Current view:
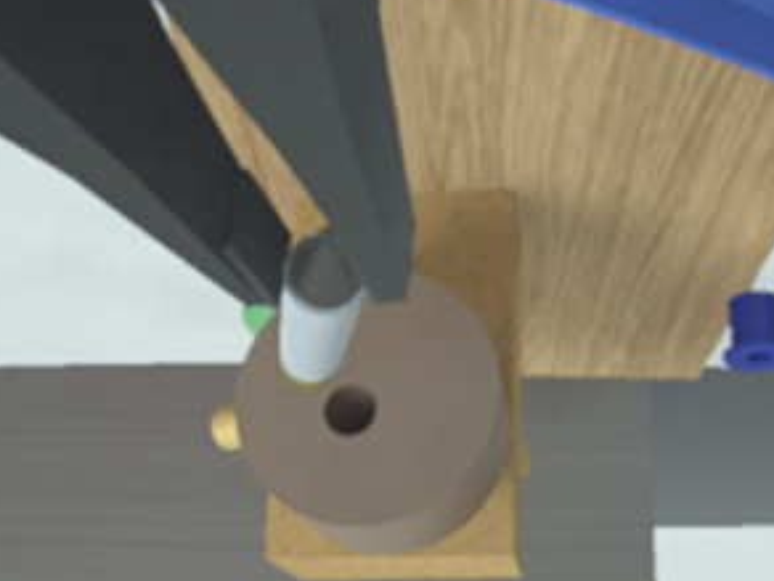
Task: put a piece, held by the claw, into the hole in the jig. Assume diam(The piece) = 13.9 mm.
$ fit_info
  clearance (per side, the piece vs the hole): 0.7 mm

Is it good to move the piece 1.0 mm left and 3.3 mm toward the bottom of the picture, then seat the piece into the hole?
No. That move goes the wrong way. Swing the piece's back end 18.1 deg left and 10.8 deg toward the top of the picture, pivoting on its leading end. Shift the piece 1.0 mm left and 3.3 mm toward the top of the picture. Then guide it straight in.

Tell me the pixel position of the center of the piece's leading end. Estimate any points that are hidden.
(310, 359)

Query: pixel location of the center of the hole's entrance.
(350, 409)

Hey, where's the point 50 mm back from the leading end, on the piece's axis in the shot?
(319, 311)

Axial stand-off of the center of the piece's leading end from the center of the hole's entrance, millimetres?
44.9 mm

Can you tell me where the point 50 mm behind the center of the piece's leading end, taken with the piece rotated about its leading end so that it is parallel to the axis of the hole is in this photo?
(243, 258)

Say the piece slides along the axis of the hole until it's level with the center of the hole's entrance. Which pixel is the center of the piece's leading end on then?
(352, 421)
